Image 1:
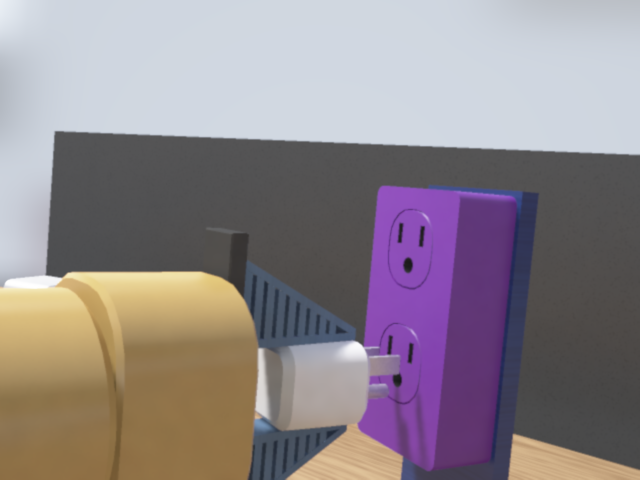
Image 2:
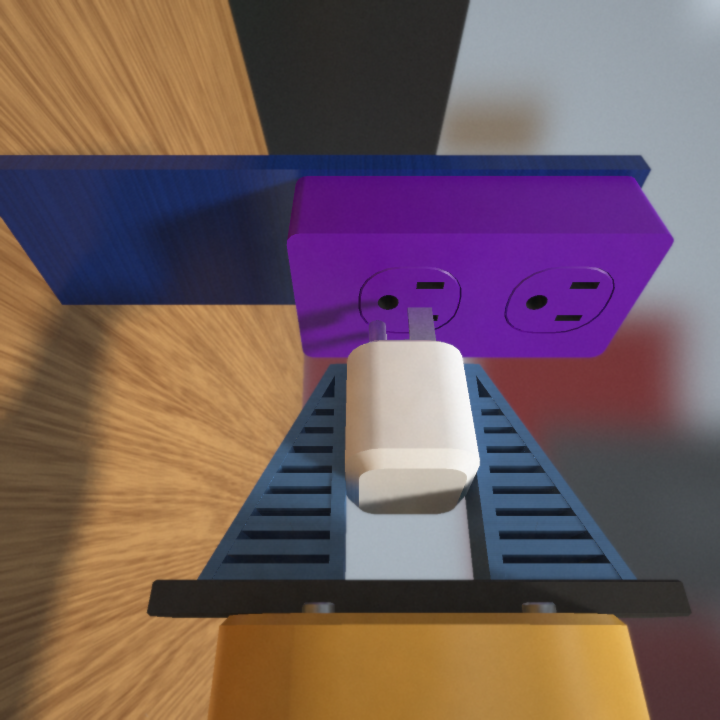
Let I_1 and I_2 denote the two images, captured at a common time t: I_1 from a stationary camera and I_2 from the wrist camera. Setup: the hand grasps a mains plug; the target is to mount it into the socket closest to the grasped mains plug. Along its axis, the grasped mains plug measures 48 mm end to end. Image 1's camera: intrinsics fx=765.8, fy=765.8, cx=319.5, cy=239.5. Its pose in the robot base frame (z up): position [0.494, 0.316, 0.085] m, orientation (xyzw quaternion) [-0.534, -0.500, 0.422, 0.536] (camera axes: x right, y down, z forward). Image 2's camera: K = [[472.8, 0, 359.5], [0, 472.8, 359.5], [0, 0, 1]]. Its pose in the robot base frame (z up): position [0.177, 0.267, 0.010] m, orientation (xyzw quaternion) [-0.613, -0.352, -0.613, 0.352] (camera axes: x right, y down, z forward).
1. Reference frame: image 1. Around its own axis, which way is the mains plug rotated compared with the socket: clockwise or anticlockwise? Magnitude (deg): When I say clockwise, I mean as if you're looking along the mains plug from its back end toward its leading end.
0°
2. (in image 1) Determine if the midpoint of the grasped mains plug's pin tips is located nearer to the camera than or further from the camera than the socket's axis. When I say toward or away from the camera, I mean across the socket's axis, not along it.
Nearer
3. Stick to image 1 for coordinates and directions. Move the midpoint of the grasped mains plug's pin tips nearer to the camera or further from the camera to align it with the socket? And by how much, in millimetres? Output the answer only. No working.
1.4 mm further
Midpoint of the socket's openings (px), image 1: (398, 363)
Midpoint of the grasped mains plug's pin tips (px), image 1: (387, 374)
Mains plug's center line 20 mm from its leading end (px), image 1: (339, 377)
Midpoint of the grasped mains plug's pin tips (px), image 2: (398, 324)
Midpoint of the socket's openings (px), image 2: (409, 302)
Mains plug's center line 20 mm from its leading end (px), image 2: (402, 384)
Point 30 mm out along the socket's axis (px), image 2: (417, 391)
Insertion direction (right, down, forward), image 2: [0.00, -0.79, 0.62]
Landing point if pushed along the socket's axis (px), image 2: (397, 308)
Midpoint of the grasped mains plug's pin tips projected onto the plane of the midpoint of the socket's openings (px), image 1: (401, 373)
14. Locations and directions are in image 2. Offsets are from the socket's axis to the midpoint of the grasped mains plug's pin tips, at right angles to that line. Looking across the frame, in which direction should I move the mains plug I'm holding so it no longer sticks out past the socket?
To the right.
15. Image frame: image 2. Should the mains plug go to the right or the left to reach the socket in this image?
The right
